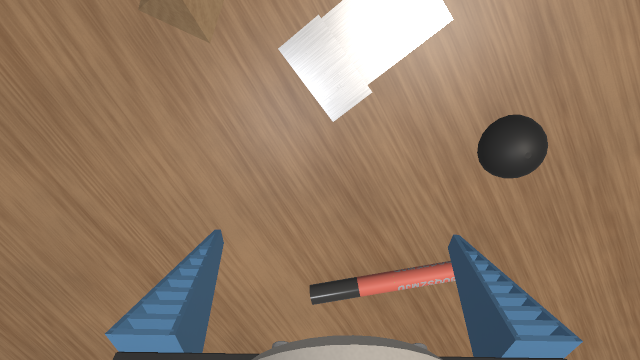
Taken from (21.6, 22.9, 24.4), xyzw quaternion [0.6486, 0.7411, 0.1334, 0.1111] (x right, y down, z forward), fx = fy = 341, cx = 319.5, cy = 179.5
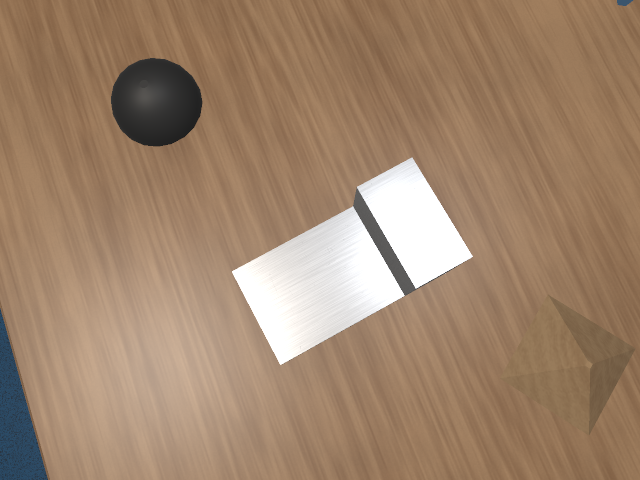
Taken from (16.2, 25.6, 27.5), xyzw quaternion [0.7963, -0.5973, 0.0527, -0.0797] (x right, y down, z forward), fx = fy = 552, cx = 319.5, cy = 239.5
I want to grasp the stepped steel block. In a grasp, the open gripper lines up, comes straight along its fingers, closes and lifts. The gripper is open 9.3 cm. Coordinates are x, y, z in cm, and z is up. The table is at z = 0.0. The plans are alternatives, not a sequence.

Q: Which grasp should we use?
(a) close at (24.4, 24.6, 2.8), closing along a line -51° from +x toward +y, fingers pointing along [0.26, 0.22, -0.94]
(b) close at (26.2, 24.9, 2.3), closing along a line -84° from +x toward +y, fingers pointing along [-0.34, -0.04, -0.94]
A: (a)
